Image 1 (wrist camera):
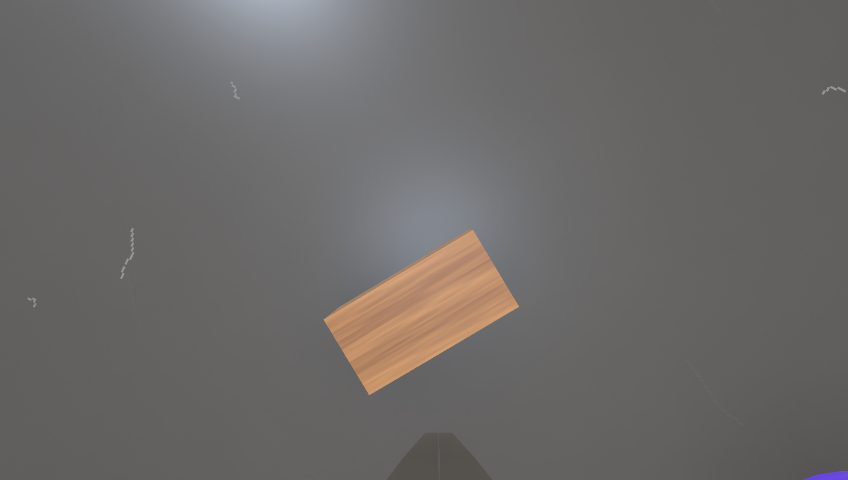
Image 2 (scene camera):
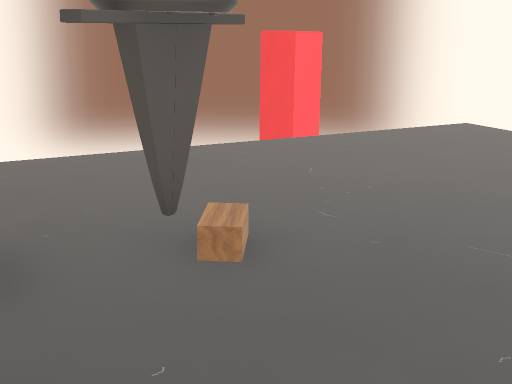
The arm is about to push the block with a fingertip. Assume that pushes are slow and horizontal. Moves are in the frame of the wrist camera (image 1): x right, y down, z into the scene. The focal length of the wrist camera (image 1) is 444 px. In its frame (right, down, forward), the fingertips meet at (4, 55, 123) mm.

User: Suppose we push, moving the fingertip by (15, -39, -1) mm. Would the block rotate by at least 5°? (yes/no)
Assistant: yes

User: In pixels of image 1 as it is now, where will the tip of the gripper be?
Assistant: (494, 297)

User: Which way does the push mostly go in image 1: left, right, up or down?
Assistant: up
